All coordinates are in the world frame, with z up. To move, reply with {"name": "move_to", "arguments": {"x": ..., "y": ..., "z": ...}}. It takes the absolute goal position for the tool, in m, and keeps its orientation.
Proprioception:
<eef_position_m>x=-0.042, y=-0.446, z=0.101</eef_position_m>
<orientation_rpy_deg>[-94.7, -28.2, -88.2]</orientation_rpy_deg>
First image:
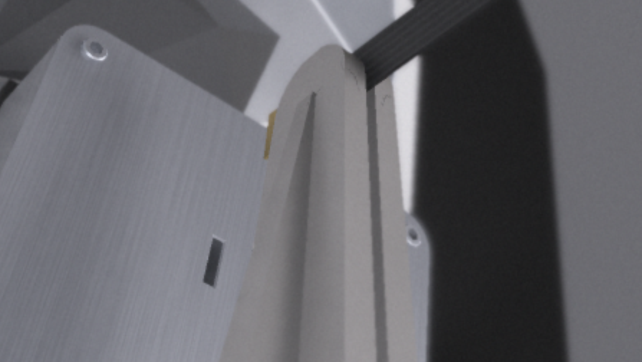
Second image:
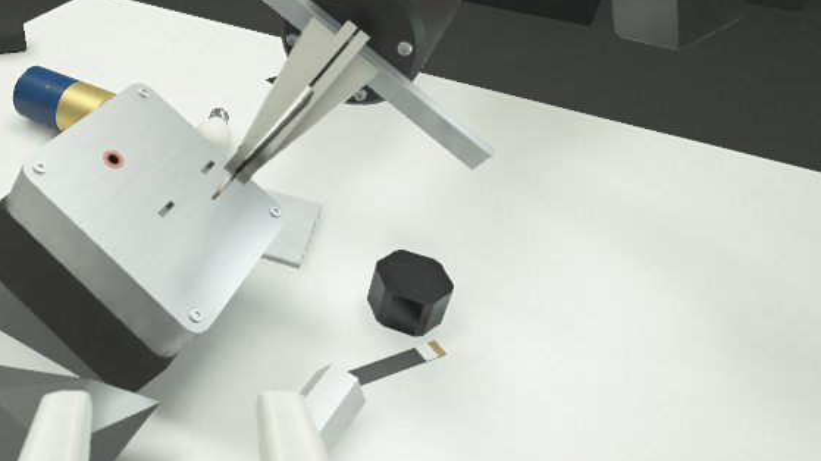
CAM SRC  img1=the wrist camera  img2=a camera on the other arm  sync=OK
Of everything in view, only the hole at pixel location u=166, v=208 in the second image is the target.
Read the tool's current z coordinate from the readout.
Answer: 0.101 m

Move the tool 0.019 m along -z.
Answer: {"name": "move_to", "arguments": {"x": -0.042, "y": -0.446, "z": 0.082}}
